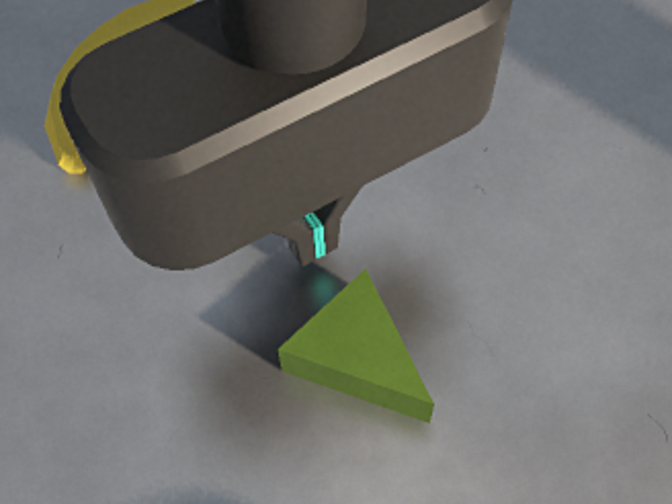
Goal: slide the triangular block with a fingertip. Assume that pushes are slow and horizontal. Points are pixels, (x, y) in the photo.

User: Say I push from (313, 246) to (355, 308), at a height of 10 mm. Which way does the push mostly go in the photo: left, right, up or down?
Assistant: down

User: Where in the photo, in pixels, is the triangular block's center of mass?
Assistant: (358, 350)

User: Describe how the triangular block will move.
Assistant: It slides, and turns clockwise by about 15° (seen from above).
